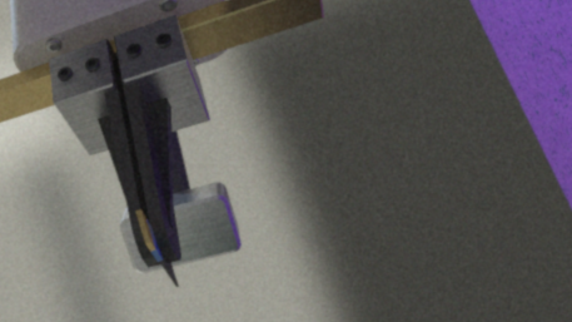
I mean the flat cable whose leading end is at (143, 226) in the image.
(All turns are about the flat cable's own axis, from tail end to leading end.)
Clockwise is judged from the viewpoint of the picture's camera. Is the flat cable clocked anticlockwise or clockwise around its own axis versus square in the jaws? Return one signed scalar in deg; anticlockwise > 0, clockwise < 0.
7
